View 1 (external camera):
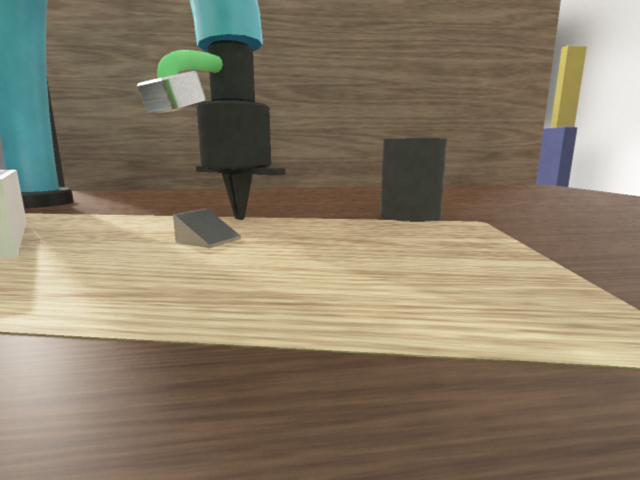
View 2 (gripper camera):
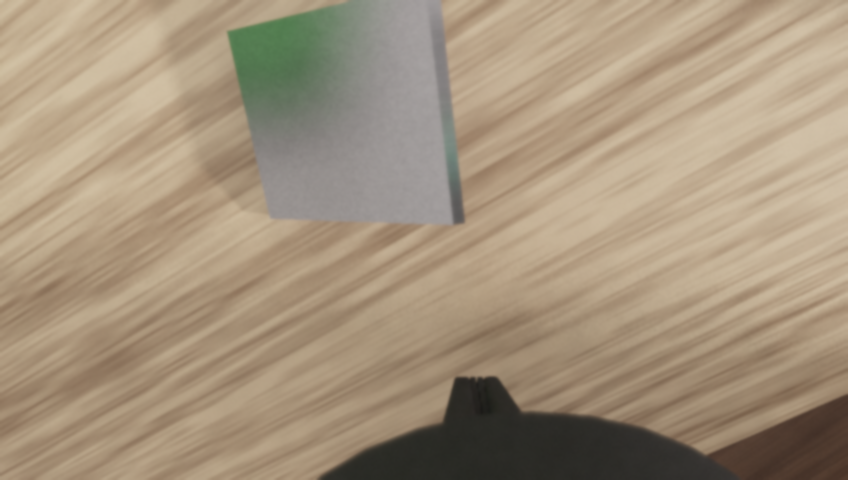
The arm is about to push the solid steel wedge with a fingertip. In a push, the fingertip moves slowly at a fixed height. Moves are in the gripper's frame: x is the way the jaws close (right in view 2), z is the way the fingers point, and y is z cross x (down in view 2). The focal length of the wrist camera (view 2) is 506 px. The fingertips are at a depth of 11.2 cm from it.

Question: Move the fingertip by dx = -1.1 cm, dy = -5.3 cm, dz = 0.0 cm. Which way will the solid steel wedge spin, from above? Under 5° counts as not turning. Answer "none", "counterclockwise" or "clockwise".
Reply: counterclockwise

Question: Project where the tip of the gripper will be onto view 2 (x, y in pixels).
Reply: [424, 141]

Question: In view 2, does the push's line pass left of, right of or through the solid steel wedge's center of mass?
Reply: Right of it
